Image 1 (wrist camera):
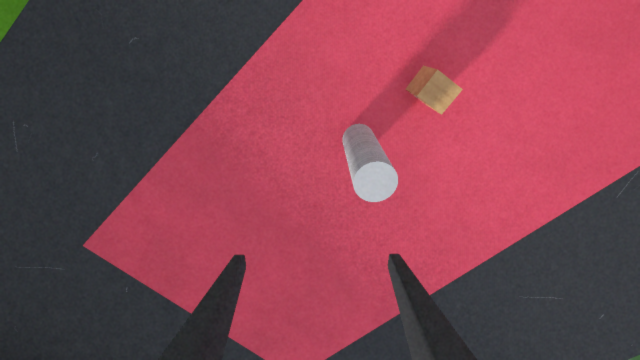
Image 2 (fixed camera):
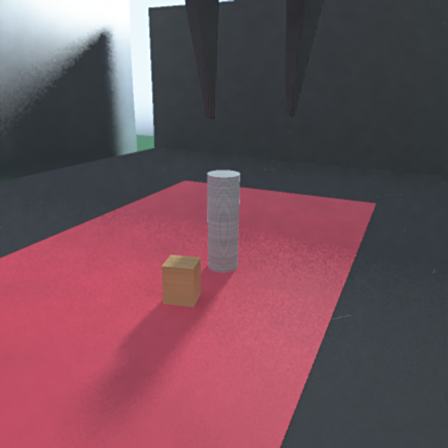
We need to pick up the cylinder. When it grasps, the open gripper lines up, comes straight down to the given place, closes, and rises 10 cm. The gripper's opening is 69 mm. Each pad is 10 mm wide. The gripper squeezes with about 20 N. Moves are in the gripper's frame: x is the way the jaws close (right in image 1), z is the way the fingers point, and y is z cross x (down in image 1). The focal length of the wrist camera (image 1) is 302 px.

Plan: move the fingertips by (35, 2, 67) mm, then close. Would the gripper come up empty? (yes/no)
yes
